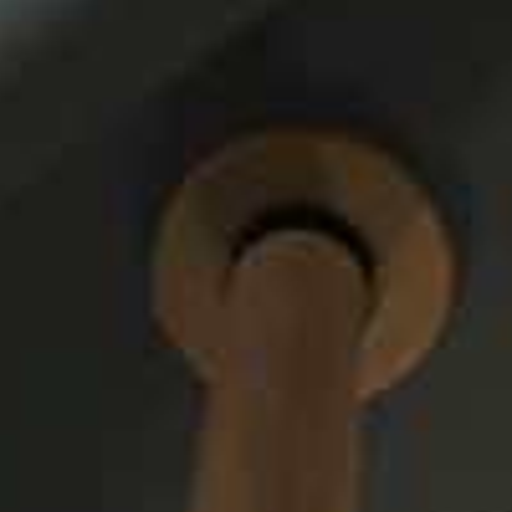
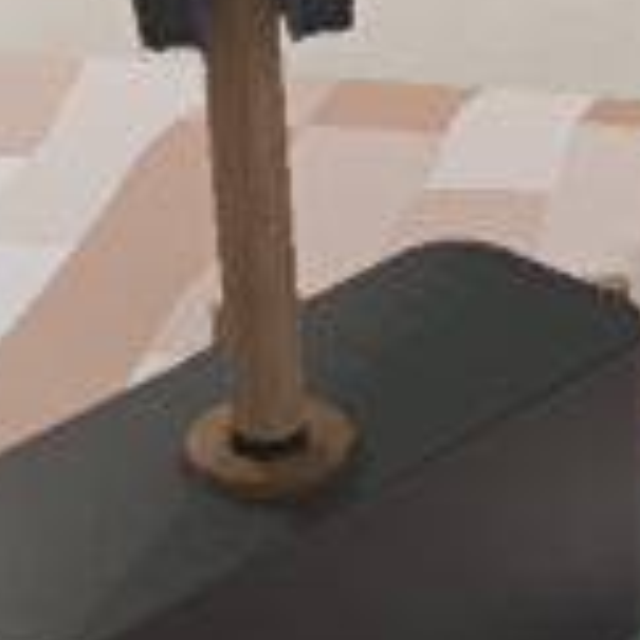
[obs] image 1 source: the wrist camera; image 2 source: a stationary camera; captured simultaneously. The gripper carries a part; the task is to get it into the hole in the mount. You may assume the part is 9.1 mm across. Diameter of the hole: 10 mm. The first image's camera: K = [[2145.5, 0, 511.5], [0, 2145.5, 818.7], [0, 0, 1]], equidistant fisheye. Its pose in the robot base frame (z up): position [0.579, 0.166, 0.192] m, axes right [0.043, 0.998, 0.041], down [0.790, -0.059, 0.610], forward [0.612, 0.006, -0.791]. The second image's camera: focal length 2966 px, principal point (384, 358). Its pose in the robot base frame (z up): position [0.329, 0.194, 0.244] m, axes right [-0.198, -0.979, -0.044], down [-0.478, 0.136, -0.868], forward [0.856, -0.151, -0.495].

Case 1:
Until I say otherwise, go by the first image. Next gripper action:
It's lined up and straight, so slide it straight in.
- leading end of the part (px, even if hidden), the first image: (298, 288)
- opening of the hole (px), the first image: (300, 276)
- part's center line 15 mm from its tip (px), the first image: (287, 383)
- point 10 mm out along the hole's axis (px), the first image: (293, 338)
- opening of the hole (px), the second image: (269, 436)
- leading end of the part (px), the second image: (269, 425)
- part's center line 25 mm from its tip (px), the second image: (256, 245)
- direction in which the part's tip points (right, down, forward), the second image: [0.04, 0.86, 0.50]
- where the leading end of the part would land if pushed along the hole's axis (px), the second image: (269, 434)
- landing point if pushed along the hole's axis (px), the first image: (299, 280)
